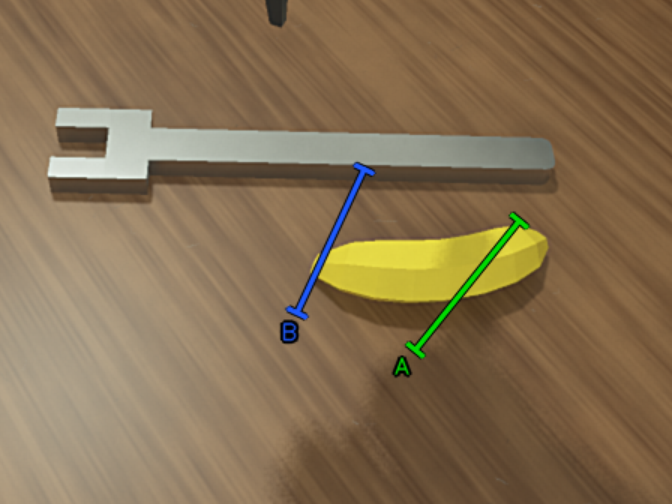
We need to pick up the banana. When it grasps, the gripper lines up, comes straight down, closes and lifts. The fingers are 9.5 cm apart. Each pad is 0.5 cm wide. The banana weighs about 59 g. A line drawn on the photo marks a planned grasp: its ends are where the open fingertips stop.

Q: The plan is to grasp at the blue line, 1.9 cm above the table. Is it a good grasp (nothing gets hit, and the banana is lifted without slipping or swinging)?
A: No
